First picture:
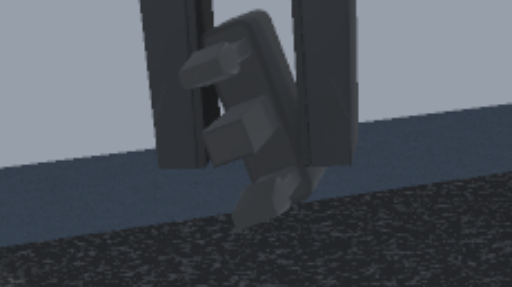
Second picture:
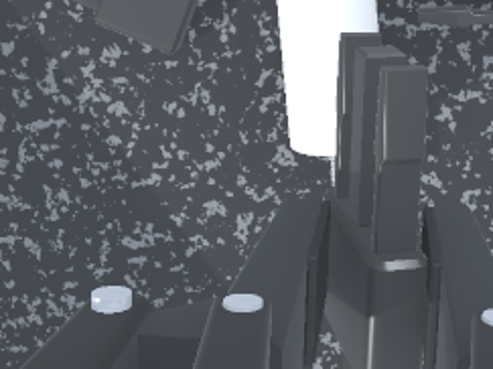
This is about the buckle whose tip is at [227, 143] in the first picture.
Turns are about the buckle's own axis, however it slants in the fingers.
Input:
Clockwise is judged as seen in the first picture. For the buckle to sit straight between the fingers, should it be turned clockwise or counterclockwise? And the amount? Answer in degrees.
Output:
18 degrees clockwise
